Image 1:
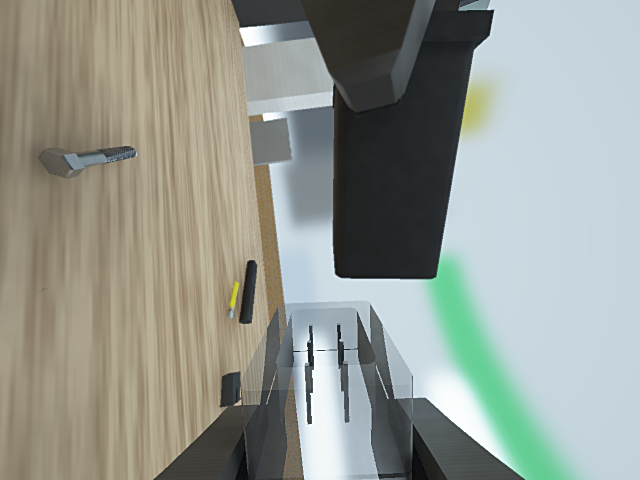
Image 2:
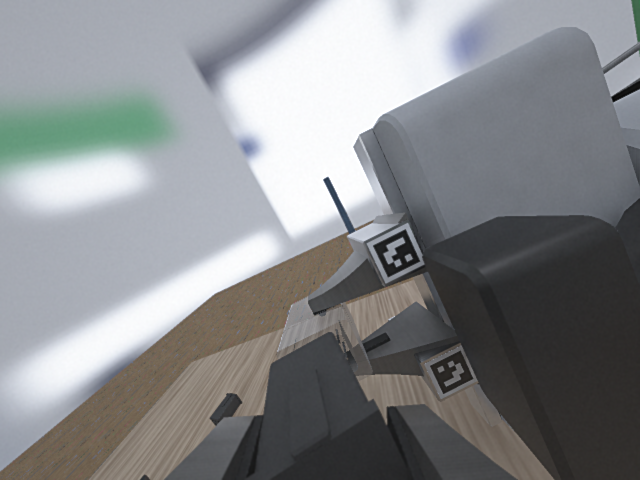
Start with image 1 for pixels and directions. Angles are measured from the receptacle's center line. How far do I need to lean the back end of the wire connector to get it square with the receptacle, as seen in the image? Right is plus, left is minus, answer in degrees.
-3°

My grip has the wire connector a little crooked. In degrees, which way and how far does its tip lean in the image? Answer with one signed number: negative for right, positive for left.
3°

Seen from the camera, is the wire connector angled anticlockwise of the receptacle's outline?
No

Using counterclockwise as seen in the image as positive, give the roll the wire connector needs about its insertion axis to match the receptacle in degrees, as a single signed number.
2

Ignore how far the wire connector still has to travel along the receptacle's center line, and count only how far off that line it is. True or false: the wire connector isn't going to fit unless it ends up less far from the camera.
True

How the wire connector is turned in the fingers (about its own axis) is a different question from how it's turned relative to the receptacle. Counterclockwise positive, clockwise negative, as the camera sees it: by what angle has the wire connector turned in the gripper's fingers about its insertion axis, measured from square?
22°

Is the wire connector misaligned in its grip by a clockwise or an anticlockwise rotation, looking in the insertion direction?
Anticlockwise

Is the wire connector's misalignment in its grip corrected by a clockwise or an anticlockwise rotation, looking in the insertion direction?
Clockwise

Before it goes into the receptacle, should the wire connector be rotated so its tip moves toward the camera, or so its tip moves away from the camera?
It should be rotated so its tip moves toward the camera.

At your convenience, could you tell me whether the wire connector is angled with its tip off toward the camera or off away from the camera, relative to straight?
Away

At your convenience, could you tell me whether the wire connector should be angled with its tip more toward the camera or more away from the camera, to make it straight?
Toward

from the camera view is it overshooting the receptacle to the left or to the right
to the right
